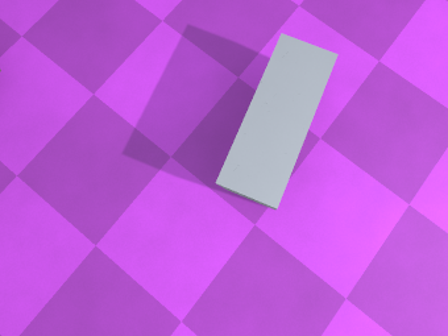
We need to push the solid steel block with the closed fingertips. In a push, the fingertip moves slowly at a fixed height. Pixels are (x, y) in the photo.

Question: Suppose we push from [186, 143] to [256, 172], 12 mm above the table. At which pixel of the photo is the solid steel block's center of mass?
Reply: [278, 126]

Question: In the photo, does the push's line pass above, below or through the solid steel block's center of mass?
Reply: Below it

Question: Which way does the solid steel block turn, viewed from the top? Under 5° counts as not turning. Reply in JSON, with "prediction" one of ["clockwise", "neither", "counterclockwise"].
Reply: {"prediction": "counterclockwise"}
